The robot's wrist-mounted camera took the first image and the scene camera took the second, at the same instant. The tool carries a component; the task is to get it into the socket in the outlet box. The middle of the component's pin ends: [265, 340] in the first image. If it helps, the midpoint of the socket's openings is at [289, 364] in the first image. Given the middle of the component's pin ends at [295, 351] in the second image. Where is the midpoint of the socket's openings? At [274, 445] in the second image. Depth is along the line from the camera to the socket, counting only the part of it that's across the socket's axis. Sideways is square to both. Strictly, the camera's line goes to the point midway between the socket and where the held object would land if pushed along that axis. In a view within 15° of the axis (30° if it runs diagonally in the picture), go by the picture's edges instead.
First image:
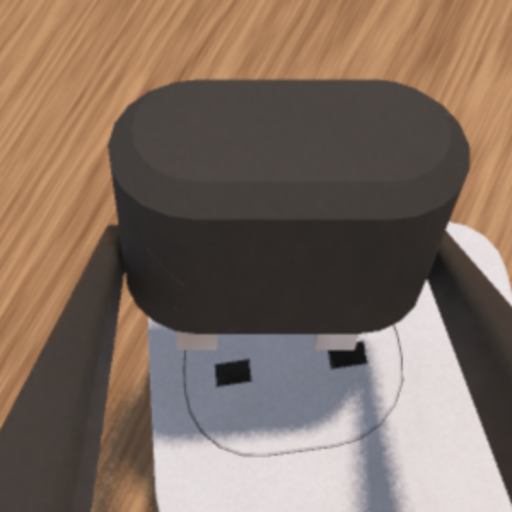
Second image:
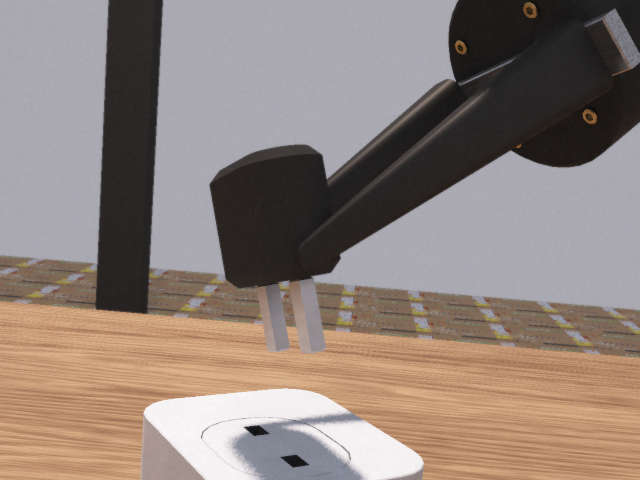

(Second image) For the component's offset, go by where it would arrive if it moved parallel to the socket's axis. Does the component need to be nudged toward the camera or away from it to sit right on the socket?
Toward it
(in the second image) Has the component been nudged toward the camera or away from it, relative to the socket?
Away from it
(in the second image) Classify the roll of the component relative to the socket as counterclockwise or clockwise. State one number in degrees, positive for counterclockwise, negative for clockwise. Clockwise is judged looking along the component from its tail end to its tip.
-3
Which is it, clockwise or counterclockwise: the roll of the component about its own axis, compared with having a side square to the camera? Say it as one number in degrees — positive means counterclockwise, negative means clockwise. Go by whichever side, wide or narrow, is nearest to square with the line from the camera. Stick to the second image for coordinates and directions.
23
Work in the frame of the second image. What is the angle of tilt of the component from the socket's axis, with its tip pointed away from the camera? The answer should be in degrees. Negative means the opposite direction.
-10
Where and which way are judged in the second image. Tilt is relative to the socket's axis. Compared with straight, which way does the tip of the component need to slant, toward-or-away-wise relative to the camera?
Away from the camera
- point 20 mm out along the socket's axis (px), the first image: [269, 327]
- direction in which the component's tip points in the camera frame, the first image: [0.00, 0.57, 0.82]
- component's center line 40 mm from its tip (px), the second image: [268, 197]
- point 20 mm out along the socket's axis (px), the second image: [280, 369]
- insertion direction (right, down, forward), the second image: [-0.08, 0.99, 0.13]
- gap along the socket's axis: 24.6 mm
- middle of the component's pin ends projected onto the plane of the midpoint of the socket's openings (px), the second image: [288, 443]
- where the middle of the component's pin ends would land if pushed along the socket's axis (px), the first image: [290, 383]
